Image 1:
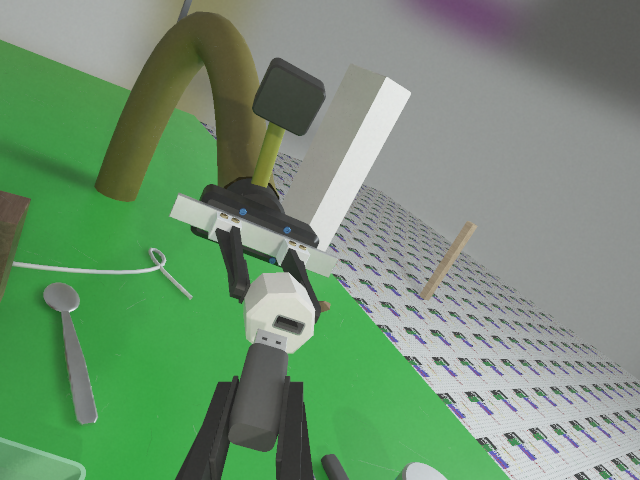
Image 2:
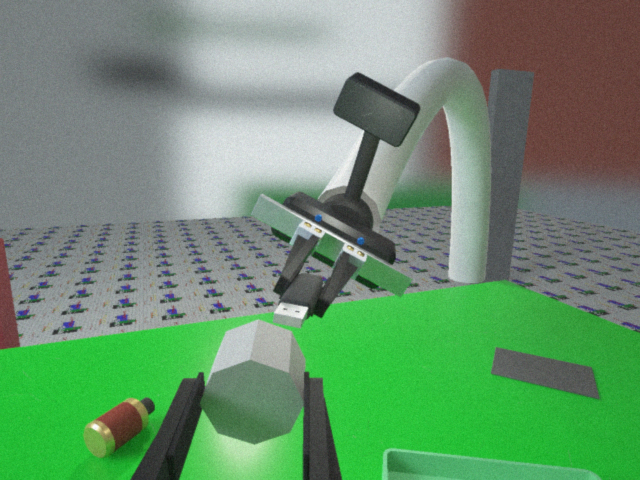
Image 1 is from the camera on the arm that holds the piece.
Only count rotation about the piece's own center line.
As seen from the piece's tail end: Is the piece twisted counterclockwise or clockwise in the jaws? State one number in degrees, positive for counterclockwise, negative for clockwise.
-19.1
